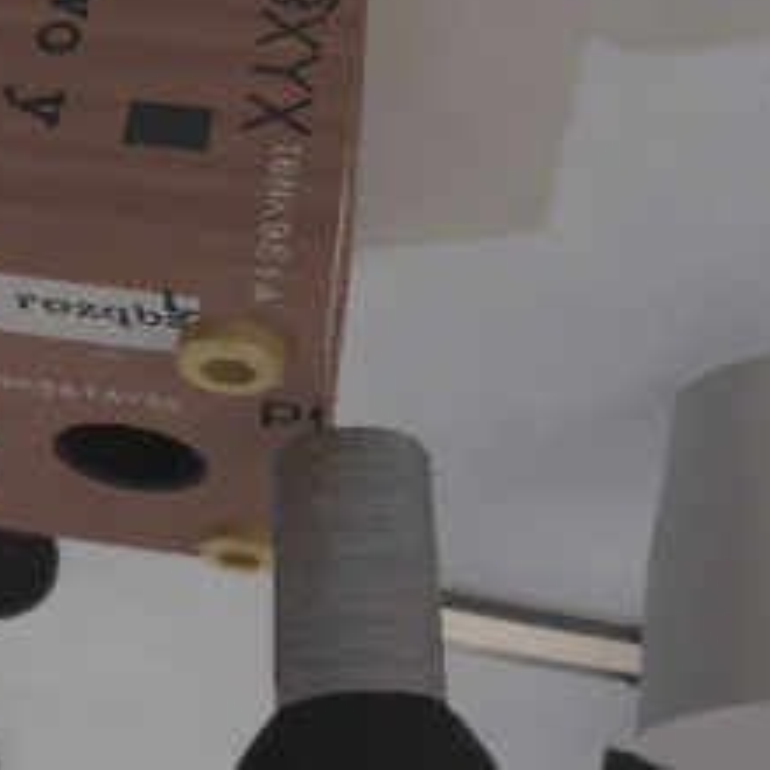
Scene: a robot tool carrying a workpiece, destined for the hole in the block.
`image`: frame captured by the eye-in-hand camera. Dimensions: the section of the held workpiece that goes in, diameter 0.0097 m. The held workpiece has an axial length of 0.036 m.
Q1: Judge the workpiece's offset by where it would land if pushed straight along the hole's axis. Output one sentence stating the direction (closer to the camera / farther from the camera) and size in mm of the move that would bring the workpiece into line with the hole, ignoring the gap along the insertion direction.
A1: Move it 11.7 mm farther from the camera.
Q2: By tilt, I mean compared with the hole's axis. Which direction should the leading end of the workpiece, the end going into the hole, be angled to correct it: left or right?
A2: right
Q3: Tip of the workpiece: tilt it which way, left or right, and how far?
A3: 7.8° to the right
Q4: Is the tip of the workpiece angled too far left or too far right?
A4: Too far left
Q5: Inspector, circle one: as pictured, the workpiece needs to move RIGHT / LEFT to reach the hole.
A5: Left
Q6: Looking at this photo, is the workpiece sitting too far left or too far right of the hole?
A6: It's sitting too far right.
